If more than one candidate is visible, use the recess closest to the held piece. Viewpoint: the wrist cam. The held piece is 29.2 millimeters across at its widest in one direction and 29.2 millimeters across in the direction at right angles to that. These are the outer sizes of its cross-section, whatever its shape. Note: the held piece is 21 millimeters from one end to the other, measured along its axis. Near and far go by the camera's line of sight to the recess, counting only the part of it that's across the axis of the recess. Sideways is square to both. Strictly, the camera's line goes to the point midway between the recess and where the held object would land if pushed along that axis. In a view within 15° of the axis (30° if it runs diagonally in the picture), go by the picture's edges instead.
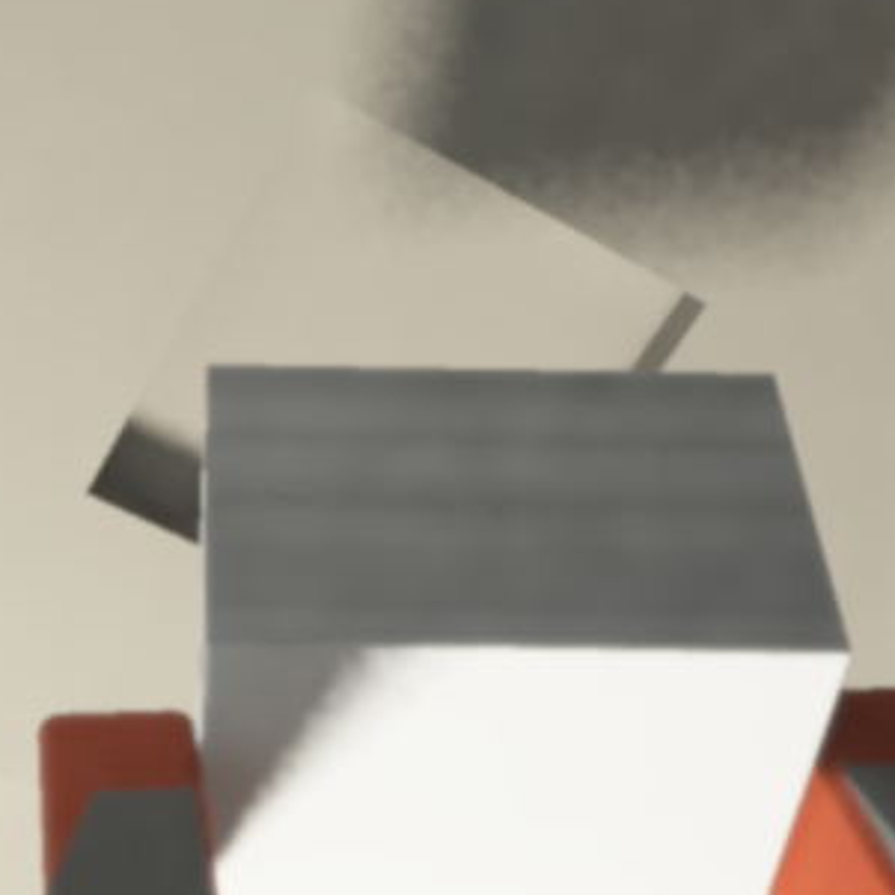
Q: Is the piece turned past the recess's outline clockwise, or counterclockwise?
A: counterclockwise
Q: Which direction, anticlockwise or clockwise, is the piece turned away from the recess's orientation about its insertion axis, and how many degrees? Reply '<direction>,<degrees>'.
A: anticlockwise,28.4
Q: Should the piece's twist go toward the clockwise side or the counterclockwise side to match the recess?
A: clockwise
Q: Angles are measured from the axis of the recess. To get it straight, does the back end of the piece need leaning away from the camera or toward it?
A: Toward the camera
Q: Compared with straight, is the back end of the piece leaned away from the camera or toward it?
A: Away from the camera
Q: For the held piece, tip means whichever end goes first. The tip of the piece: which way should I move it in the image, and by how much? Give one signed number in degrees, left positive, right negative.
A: 9.9°
